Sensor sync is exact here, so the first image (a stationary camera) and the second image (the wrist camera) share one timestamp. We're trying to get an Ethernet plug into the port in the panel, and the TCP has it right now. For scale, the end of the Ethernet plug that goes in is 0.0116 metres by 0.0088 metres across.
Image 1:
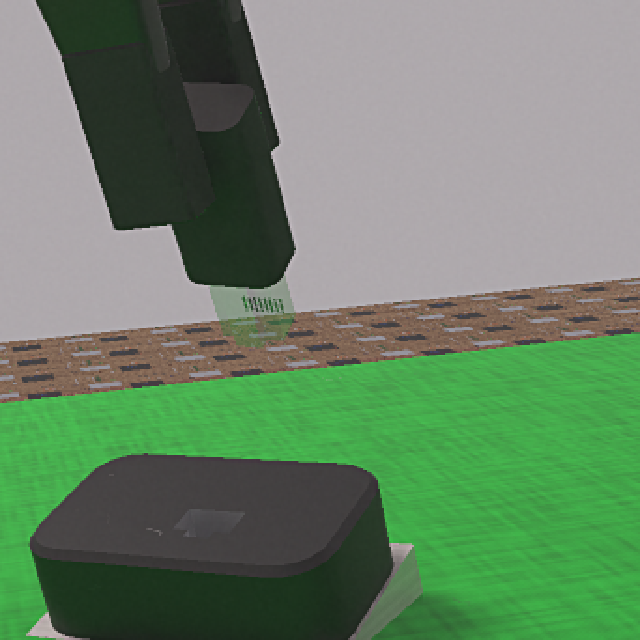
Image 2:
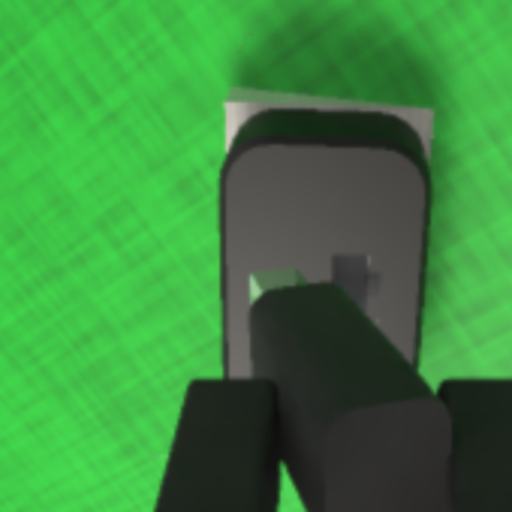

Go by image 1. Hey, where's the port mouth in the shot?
[209, 520]
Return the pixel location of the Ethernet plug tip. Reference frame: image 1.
[259, 326]
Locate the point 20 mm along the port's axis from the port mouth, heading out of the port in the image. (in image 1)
[186, 424]
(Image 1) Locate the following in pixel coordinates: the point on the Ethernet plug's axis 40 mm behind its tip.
[209, 148]
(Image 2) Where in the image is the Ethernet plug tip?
[274, 308]
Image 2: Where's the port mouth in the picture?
[349, 284]
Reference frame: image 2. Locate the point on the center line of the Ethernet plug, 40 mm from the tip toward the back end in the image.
[361, 441]
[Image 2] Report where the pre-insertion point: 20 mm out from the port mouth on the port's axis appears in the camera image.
[349, 338]
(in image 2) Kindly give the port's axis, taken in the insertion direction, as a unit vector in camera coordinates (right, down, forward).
[0.00, -0.40, 0.92]
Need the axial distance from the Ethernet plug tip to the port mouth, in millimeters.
34 mm
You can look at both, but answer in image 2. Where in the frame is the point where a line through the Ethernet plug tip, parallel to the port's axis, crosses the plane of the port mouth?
[289, 217]
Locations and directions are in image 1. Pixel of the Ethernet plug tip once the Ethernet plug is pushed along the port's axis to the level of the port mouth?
[295, 492]
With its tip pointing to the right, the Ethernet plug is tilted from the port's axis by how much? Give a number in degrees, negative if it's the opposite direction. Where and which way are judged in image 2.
-17
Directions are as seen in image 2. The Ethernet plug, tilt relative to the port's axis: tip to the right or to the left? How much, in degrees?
left, 17°
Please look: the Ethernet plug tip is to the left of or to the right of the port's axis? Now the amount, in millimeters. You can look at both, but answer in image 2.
left, 12 mm
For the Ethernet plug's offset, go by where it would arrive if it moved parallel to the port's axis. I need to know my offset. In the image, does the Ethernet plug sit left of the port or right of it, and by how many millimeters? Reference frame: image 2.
Left of it, 12 mm
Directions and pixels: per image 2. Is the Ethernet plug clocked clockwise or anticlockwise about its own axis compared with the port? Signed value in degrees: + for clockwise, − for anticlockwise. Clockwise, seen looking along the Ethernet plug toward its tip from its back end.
-2
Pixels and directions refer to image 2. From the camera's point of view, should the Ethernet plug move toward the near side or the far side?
Toward the far side.
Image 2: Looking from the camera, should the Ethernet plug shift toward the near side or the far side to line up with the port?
Far side
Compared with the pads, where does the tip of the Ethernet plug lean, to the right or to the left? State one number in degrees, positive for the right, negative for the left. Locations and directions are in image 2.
-18
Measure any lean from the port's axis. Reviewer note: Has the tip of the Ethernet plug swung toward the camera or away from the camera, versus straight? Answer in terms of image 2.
The tip has swung 8° away from the camera.
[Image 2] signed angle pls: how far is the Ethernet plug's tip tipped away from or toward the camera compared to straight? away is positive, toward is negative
+8°
